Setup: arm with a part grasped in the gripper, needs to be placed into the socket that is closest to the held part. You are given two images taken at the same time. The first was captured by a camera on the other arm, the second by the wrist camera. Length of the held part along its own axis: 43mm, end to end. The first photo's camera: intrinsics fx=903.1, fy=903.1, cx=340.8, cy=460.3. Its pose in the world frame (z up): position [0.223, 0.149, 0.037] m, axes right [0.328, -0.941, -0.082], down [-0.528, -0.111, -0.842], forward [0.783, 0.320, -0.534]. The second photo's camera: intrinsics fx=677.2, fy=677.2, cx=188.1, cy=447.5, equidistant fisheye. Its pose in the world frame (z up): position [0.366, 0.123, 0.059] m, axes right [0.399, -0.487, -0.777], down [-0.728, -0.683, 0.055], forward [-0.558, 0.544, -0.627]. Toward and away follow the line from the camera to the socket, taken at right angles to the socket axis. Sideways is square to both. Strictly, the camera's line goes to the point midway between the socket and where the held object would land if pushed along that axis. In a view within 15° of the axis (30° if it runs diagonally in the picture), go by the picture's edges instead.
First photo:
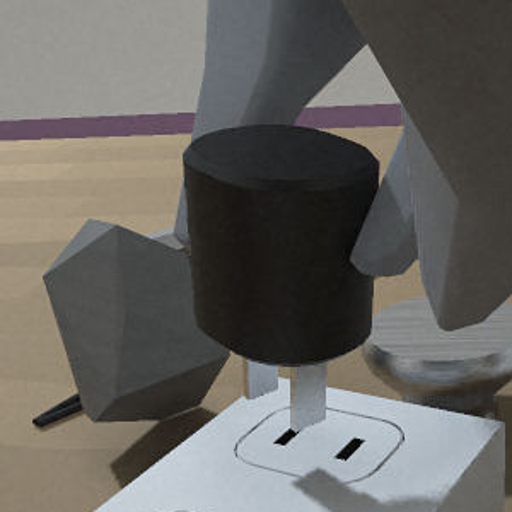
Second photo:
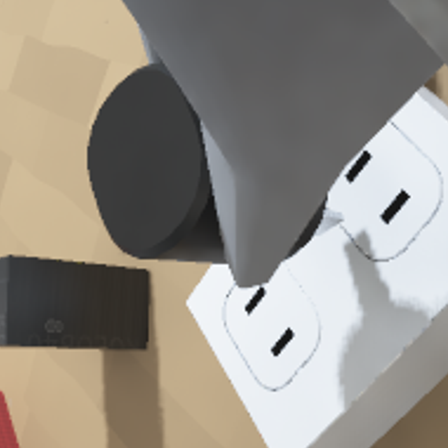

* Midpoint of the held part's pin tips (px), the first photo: [284, 409]
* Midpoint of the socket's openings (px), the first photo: [319, 441]
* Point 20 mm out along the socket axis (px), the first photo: [307, 339]
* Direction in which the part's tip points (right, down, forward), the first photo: [-0.03, 0.82, 0.58]
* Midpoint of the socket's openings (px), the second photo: [376, 186]
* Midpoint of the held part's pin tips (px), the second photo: [318, 195]
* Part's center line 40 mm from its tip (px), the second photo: [156, 160]
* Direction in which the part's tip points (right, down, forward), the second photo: [0.72, -0.14, 0.68]
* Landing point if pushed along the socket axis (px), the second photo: [350, 206]
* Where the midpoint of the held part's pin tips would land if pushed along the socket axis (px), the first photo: [290, 458]
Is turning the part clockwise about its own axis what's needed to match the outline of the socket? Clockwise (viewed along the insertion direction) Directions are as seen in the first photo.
No
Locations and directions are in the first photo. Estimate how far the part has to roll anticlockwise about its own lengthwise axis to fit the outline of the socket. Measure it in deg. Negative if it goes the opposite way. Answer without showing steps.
18.8
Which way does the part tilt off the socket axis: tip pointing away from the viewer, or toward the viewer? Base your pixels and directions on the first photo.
Away
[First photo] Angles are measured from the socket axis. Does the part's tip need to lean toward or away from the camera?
It needs to lean toward the camera.
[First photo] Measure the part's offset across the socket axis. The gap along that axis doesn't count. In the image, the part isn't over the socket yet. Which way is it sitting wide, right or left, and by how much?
Left, 5.4 mm
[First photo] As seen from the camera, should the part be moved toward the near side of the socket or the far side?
far
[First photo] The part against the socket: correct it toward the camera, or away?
away
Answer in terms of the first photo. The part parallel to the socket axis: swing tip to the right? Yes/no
Yes
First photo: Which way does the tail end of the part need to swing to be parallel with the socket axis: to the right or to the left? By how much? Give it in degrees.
Left, 5.8°
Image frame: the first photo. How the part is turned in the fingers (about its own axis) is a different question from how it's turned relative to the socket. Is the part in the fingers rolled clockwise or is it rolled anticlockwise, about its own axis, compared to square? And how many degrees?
Clockwise, 10.2°
